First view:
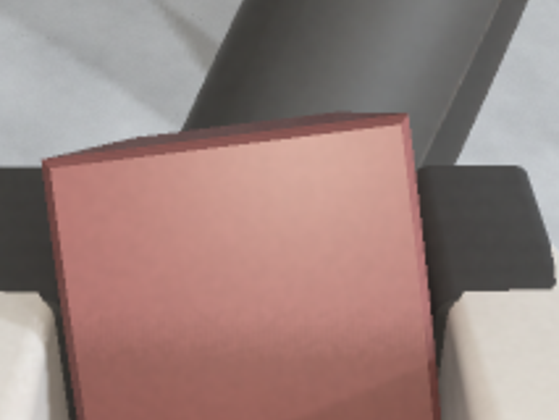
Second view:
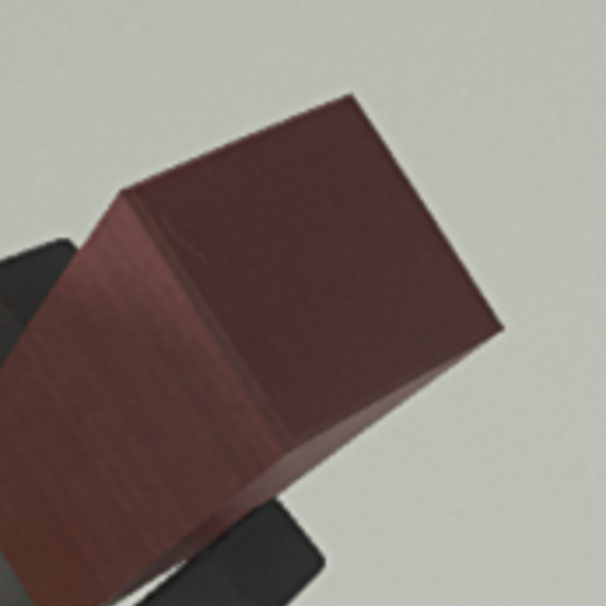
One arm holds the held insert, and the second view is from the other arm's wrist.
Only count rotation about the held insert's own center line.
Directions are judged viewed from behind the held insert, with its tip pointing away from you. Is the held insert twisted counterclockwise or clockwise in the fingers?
Counterclockwise
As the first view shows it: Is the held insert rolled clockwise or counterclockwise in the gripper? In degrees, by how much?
6.9° counterclockwise
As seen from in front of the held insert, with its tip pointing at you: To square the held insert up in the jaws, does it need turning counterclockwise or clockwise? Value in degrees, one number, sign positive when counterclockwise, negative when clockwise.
6.9
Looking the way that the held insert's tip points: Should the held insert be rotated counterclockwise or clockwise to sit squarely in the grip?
Clockwise
